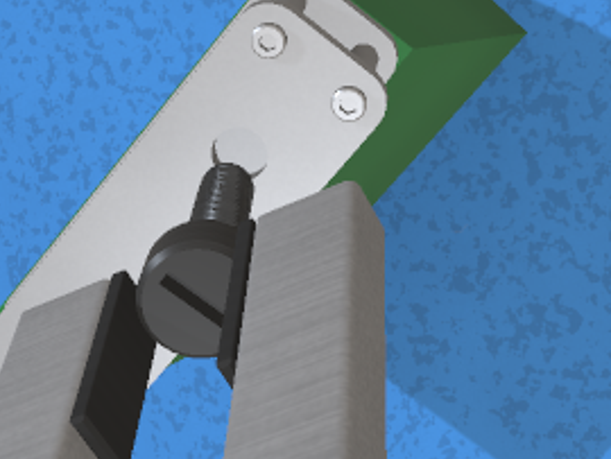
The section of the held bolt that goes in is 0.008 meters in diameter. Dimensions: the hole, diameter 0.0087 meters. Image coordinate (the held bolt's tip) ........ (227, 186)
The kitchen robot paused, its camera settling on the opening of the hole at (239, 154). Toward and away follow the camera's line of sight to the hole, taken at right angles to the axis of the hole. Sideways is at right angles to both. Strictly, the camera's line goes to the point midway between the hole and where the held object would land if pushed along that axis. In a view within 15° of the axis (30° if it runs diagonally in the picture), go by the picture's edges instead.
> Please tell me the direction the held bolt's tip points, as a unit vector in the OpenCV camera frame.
[-0.02, -0.26, 0.97]
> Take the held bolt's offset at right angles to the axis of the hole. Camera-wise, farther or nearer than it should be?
Farther
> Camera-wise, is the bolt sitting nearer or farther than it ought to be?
farther
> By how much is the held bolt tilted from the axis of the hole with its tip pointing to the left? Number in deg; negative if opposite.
4
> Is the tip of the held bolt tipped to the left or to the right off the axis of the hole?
left
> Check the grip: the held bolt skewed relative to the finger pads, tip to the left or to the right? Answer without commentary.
left
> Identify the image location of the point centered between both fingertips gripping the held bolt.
(199, 272)
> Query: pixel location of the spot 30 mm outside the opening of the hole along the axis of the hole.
(197, 237)
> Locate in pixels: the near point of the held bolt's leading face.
(238, 164)
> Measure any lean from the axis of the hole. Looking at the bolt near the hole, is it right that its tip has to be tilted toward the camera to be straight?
Yes
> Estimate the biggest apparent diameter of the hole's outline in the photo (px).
57
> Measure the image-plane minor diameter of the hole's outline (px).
52
